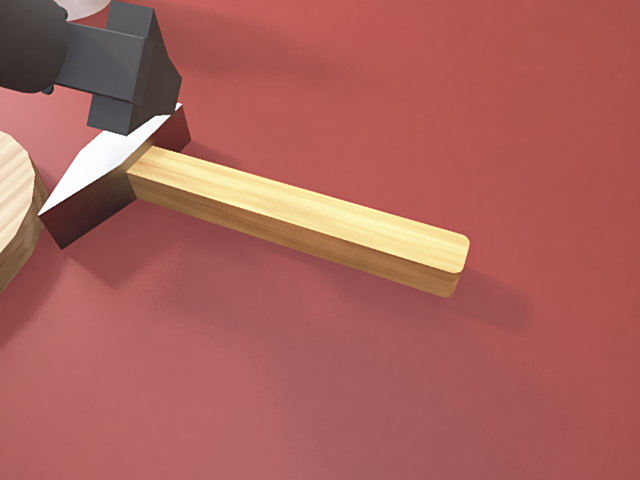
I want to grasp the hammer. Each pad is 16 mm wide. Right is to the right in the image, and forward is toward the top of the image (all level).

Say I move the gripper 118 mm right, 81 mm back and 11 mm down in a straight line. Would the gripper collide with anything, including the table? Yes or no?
No
